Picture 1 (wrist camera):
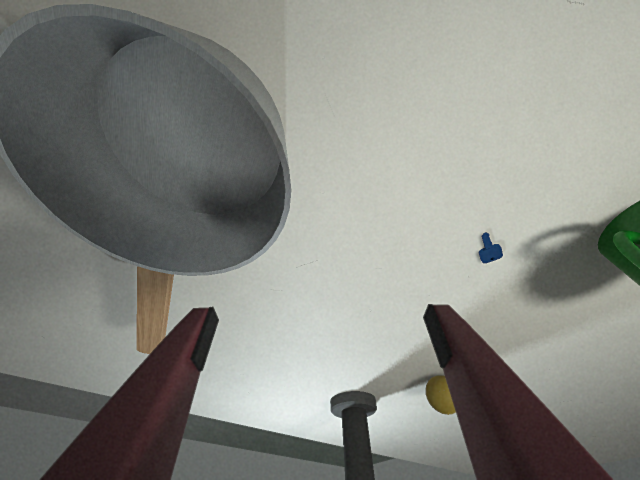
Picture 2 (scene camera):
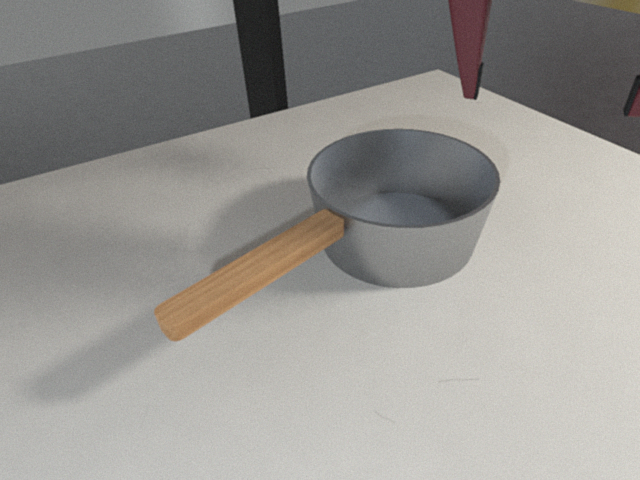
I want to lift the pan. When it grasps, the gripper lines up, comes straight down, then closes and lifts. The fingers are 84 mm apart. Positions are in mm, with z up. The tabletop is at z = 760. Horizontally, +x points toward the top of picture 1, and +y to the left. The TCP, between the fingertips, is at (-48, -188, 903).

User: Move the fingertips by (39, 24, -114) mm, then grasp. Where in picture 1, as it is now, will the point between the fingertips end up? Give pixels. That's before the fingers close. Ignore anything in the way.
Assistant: (281, 123)

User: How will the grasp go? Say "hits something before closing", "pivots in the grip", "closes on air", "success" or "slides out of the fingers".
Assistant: pivots in the grip

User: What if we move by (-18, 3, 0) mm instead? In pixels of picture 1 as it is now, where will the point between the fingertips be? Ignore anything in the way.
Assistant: (313, 336)

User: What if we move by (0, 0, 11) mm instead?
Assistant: (321, 336)
